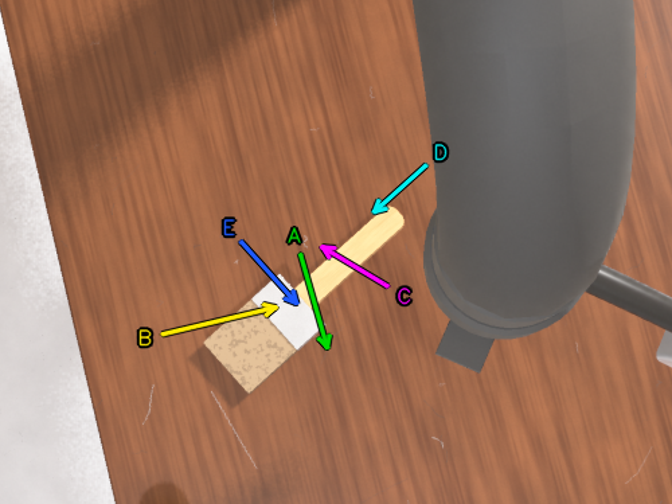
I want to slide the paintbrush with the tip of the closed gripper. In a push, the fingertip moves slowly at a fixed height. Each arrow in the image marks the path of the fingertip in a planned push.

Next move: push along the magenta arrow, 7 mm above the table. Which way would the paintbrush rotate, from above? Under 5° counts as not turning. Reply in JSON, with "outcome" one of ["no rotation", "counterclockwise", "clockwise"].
{"outcome": "counterclockwise"}
